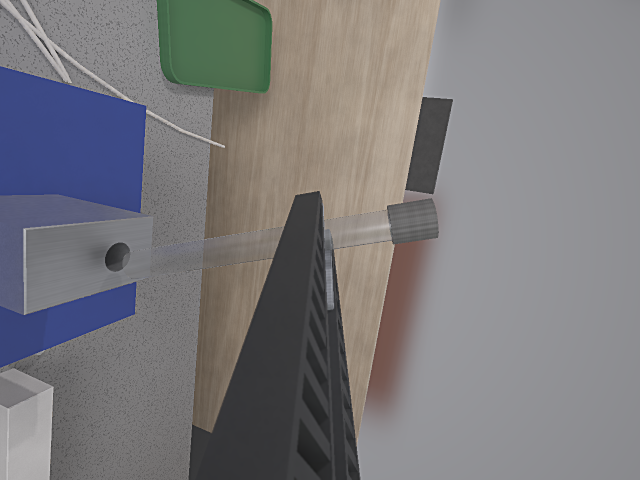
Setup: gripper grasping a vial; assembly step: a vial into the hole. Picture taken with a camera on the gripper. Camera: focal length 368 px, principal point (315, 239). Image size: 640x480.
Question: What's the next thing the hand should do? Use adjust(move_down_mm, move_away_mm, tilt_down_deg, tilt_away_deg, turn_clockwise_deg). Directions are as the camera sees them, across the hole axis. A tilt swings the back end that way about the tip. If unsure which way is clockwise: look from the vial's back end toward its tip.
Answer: adjust(-1.6, 0.4, 22, -4, 0)
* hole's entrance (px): (118, 257)
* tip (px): (131, 265)
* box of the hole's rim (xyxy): [105, 242, 130, 271]
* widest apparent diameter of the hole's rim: 31 px
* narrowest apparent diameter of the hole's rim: 23 px
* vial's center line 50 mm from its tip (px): (266, 244)
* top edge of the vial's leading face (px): (131, 253)
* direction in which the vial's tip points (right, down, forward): [-0.98, 0.15, 0.15]
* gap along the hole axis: 7.2 mm
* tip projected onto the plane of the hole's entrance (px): (115, 261)
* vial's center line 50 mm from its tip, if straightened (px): (254, 301)
